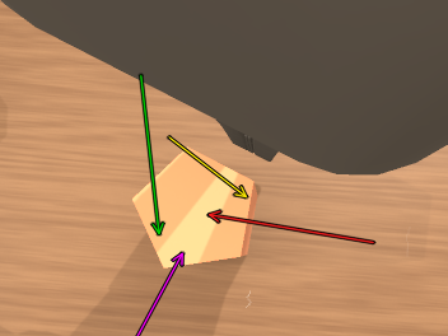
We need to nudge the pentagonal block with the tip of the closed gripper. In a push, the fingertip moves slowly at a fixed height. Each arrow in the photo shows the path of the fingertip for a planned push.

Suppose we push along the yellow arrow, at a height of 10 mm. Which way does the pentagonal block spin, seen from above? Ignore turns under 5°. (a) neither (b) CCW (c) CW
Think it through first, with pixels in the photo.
The push goes from (169, 137) to (246, 196).
In the photo, it goes mostly right.
The center of mass is at (204, 214). Projected to the push's height, it's at (209, 216).
The push's line passes above the center of mass.
Pushing right, above the center of mass, turns it clockwise.
Answer: c
